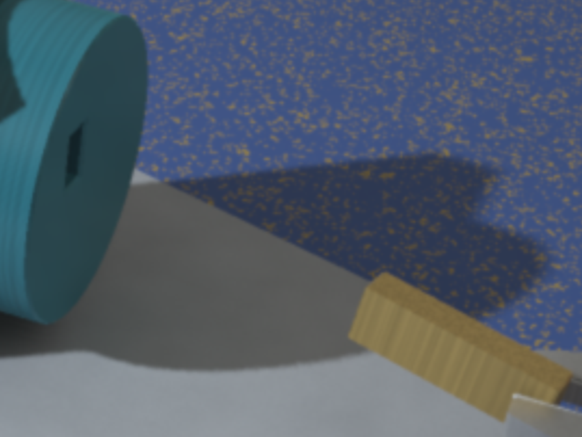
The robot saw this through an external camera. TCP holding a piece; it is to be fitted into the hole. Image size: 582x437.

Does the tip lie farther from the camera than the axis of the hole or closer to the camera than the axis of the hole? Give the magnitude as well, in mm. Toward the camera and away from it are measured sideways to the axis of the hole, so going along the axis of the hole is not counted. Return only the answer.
closer, 1 mm

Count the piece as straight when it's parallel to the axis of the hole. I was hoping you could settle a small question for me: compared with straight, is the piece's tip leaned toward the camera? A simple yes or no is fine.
No

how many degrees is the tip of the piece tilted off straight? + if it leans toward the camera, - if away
-7°

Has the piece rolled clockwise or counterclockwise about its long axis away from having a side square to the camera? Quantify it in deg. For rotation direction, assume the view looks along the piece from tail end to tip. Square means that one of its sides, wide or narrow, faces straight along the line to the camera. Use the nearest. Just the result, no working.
counterclockwise, 34 degrees

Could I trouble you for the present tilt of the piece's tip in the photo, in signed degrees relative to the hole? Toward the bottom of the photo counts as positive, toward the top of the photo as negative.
-12°
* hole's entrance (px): [75, 157]
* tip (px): [365, 303]
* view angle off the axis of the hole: 73 degrees
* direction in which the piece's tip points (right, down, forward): [-0.83, -0.48, 0.29]
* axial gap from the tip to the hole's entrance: 70 mm
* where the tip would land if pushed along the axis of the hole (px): [58, 213]
